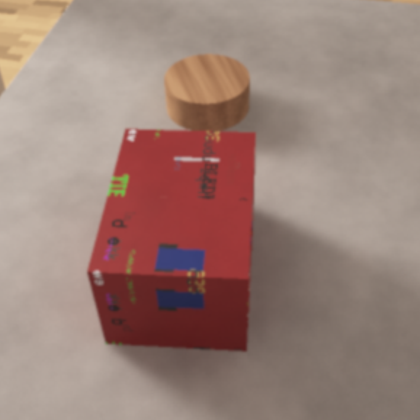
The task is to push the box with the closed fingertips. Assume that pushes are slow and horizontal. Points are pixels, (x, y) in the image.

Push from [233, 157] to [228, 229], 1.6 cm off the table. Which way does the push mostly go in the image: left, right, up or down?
down

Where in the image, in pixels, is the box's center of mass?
[183, 234]

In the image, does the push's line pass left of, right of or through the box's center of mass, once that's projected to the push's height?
Right of it

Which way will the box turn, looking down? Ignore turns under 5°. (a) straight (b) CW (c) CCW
b
